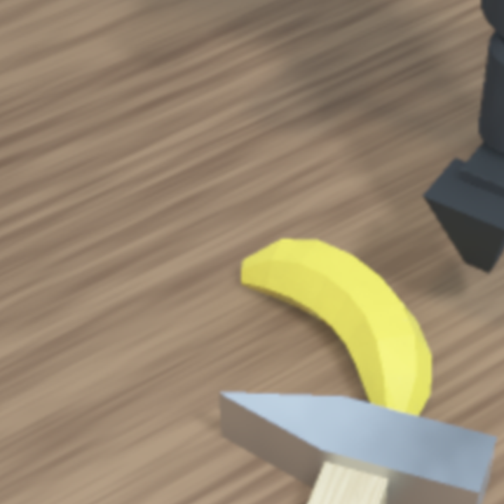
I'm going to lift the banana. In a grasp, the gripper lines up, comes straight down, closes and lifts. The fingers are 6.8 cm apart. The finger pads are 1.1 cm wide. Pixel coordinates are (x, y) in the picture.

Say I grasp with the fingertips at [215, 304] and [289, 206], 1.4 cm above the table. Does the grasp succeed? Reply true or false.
false
